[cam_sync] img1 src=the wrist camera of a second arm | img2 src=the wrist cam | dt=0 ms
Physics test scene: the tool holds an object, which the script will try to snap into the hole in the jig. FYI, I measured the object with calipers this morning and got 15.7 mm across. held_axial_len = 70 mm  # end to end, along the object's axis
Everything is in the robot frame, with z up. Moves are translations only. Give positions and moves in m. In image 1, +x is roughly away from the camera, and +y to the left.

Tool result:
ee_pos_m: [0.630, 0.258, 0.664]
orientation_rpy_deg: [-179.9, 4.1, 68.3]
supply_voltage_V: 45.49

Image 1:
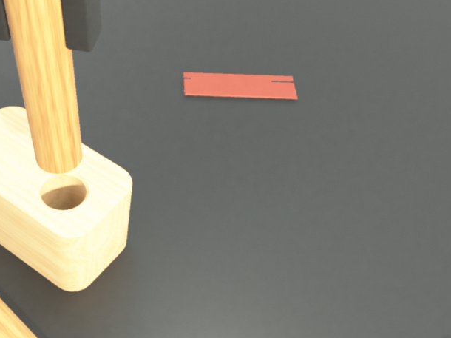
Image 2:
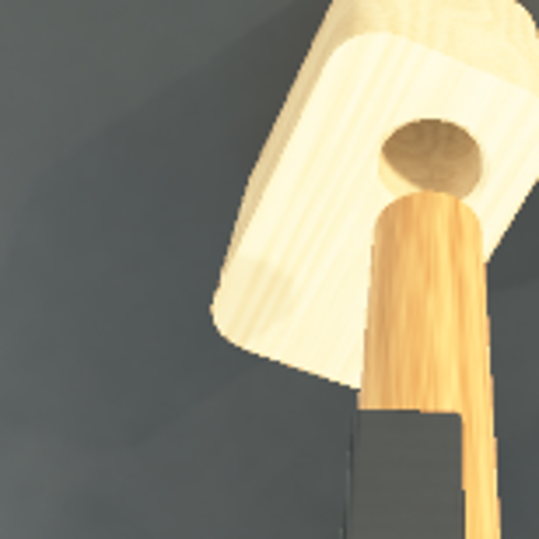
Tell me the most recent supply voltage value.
45.49 V
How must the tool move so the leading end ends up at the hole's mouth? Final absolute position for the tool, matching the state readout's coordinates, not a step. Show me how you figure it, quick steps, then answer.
Now at [0.630, 0.258, 0.664]
Move by [-0.001, -0.001, -0.017]
x: 0.630 - 0.001 = 0.629
y: 0.258 - 0.001 = 0.257
z: 0.664 - 0.017 = 0.647
Answer: [0.629, 0.257, 0.647]
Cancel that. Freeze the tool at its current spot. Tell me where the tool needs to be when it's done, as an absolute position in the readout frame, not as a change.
[0.630, 0.258, 0.664]
